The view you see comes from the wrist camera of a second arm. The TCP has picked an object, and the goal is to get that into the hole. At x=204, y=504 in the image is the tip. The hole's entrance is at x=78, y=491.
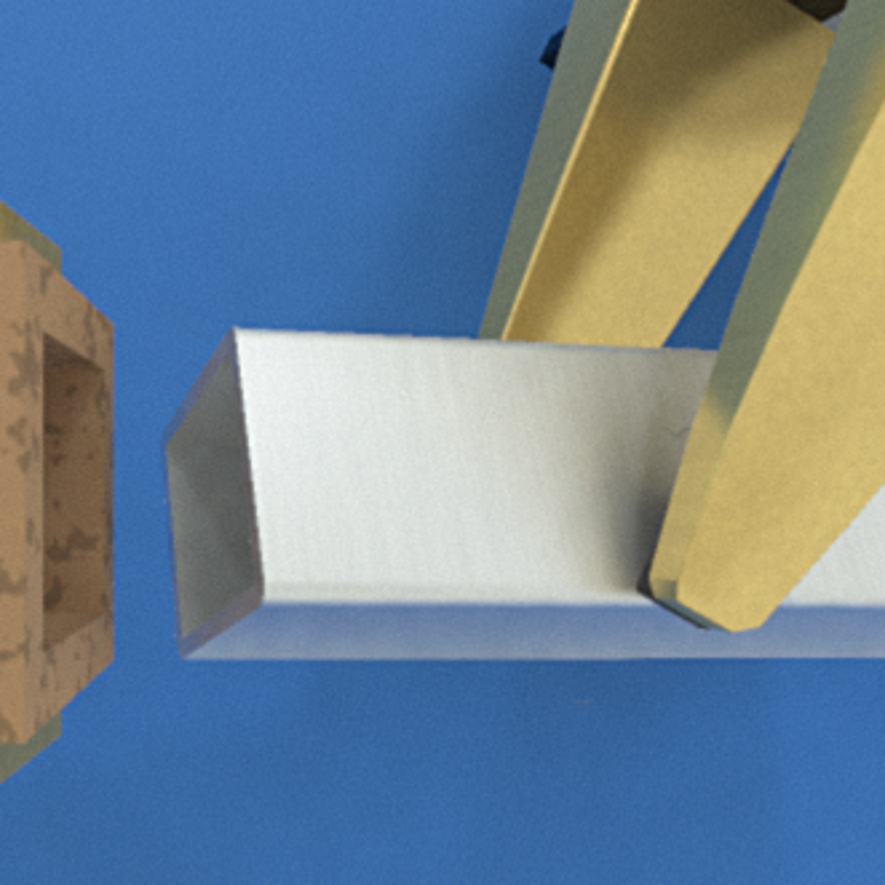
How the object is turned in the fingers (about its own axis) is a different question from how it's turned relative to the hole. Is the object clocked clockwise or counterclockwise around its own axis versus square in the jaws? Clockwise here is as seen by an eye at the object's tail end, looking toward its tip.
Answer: Clockwise
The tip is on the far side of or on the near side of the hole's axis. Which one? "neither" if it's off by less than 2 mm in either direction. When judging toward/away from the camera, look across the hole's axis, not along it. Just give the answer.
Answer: Far side
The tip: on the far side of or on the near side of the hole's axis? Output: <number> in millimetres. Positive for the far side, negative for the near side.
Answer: 6
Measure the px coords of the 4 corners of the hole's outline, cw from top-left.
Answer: x=43, y=330, x=104, y=369, x=104, y=614, x=43, y=653
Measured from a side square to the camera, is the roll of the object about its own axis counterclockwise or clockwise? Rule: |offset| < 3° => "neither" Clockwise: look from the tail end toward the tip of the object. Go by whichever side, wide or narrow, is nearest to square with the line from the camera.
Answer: Clockwise
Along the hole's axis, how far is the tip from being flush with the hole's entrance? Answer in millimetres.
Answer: 13 mm
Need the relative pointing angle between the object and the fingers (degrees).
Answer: 63°
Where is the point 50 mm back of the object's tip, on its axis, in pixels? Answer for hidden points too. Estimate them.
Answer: x=607, y=513
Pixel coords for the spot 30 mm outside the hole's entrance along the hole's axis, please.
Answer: x=366, y=491
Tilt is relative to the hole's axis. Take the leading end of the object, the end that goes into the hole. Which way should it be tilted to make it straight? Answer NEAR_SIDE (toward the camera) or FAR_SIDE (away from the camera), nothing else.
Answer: FAR_SIDE
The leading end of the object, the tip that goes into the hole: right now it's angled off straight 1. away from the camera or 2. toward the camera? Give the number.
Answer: 2
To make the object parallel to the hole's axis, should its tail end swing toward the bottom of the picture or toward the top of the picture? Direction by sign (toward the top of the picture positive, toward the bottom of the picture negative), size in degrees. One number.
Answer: 1
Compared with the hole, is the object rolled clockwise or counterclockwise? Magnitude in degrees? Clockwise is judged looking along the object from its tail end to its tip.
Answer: Clockwise, 21°
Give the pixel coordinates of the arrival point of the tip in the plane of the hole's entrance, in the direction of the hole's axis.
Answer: x=89, y=504
